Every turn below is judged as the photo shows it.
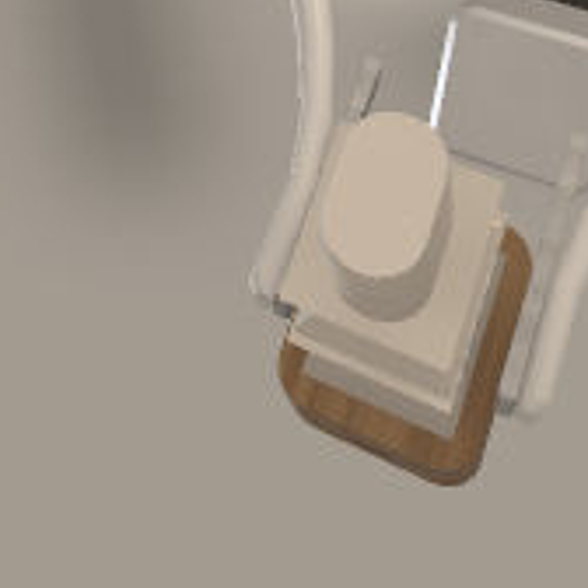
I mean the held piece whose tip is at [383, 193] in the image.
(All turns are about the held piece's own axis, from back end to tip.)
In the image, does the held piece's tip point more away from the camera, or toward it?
toward
